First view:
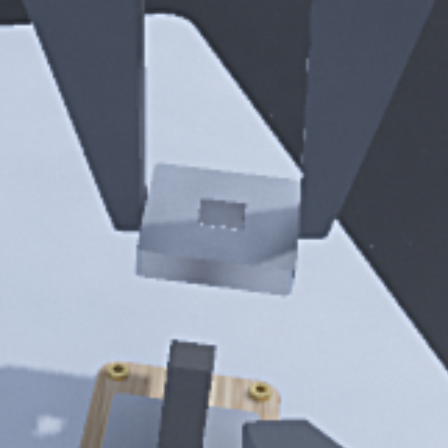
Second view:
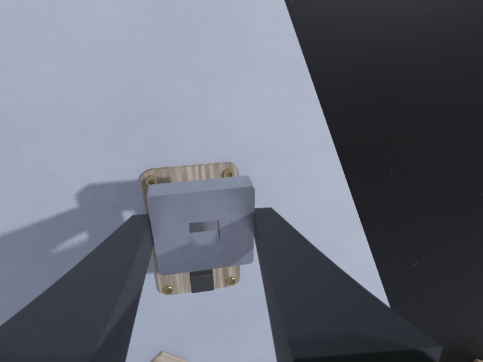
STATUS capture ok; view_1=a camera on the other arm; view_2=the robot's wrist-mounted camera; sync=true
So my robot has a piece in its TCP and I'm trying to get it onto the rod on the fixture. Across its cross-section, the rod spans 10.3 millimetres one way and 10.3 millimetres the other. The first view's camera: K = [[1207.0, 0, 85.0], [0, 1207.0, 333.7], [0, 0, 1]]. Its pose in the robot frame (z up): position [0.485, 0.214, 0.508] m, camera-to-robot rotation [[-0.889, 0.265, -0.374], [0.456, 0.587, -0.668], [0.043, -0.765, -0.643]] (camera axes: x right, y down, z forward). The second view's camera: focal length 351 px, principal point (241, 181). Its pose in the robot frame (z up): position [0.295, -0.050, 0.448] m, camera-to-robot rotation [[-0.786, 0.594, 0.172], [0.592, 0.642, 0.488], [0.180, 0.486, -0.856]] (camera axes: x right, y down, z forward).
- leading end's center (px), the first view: (218, 240)
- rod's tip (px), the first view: (192, 355)
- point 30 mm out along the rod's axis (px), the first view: (206, 246)
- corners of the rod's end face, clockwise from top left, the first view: (174, 339), (214, 345), (210, 371), (169, 365)
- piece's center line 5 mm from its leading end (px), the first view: (220, 223)
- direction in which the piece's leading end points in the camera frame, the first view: [-0.04, 0.74, 0.67]
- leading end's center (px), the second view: (203, 220)
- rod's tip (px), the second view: (202, 284)
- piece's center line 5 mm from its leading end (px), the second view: (204, 228)
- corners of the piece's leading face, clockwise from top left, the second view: (147, 184), (250, 174), (249, 250), (160, 261)
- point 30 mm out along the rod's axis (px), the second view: (209, 342)
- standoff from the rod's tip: 4.8 mm
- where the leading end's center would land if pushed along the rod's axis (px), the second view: (201, 213)
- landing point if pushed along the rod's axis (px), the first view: (216, 255)

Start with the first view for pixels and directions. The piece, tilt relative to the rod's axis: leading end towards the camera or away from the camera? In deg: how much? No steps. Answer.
away, 2 degrees

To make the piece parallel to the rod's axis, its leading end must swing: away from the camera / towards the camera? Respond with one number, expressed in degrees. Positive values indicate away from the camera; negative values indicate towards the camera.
-2

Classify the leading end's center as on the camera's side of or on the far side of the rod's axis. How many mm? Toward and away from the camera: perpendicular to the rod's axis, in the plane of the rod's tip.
far side, 38.9 mm

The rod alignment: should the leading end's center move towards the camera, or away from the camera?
towards

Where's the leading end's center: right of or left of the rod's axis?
right

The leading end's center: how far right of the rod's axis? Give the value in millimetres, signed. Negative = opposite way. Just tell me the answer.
2.4
